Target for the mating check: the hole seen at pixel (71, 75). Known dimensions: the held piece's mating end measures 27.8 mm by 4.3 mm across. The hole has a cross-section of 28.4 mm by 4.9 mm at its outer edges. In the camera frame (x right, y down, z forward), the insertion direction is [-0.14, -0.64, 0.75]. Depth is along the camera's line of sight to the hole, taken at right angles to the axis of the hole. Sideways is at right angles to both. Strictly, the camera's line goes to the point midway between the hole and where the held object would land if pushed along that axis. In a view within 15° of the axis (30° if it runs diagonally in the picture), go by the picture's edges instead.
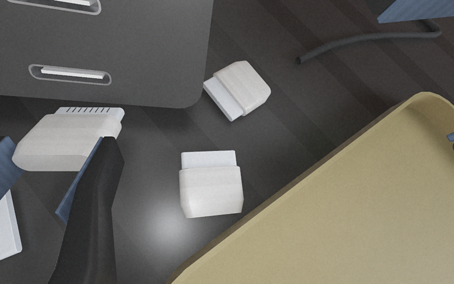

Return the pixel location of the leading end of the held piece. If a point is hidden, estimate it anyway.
[92, 111]
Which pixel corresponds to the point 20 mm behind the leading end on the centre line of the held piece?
[70, 141]
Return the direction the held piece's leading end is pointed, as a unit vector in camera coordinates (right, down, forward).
[-0.02, -0.67, 0.74]
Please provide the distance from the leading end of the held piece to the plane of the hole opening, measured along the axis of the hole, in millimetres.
3.7
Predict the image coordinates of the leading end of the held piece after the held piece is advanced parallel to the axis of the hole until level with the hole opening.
[94, 106]
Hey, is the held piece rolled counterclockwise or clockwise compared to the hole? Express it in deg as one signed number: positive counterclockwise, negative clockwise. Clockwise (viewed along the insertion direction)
+9
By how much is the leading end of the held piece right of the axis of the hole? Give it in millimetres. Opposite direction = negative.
+13.3
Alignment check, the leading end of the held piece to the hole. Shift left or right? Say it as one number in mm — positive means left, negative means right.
+13.3
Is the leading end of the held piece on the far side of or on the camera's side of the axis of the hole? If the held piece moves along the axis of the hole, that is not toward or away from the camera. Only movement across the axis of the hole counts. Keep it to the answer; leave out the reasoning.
Far side
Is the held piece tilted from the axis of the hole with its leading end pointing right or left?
Right
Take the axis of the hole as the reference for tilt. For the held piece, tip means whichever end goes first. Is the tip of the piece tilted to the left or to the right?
The tip is tilted to the right.
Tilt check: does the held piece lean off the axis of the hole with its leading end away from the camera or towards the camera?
Towards
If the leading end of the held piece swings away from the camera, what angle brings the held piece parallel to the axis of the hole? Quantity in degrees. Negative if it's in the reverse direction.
+6
